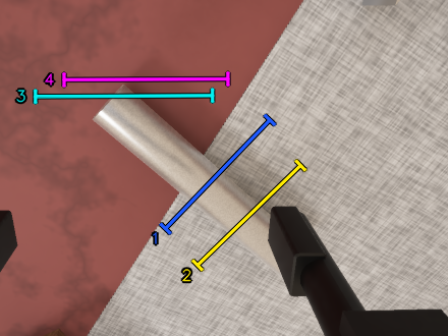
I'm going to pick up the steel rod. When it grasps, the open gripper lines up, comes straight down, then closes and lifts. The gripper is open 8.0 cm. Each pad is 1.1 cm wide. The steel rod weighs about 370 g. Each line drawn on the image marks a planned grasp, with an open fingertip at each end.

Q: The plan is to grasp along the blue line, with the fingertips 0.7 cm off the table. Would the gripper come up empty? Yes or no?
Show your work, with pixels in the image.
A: Open fingertips: [165, 228] and [269, 120]
Way in: clear.
The fingers overlap it by 1.4 cm from their tips.
Width at the pads: 2.1 cm
Once gripped, the pads press on it head-on.
Weight: about 370 g
Center of mass: [207, 187], 0.1 cm horizontally from the middle of where it's gripped
The pads can hold that.
Answer: No
